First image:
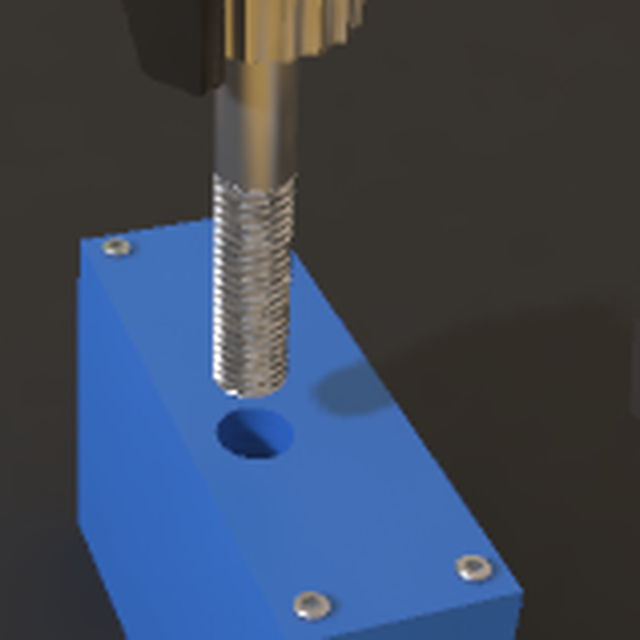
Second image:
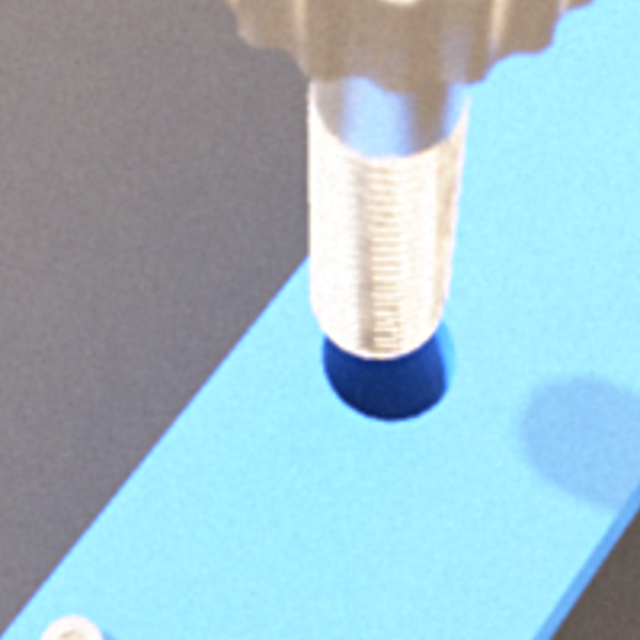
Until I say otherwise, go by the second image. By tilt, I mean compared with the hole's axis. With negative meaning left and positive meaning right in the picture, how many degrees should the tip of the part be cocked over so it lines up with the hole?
-4°
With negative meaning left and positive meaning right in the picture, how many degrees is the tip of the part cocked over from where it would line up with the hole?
4°
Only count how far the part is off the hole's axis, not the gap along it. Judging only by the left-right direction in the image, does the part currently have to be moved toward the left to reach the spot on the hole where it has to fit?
No
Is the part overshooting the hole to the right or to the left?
left
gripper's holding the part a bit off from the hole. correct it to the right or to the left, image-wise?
to the right
